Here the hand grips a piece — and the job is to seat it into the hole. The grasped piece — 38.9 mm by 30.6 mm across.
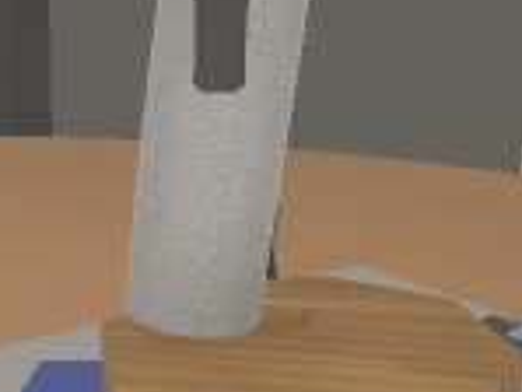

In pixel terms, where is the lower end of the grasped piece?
[192, 311]
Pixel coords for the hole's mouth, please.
[244, 312]
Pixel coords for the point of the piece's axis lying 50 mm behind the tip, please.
[213, 140]
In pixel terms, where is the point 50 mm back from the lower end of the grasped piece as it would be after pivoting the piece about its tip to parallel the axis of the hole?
[191, 139]
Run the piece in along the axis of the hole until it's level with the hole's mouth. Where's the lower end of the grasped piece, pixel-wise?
[192, 320]
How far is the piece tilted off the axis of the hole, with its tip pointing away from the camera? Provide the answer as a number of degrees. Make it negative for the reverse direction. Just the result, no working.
1
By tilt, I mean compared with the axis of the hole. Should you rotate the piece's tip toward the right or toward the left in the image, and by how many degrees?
Toward the right, 7°
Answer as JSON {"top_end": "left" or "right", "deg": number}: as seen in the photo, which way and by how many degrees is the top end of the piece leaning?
{"top_end": "right", "deg": 7}
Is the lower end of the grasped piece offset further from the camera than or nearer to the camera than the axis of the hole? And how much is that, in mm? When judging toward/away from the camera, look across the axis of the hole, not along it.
Hard to tell from this view: somewhere between 10.0 mm nearer and 4.0 mm further. A closer look or another angle would help.
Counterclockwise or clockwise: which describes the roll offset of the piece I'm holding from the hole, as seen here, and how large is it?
Counterclockwise, 17°.
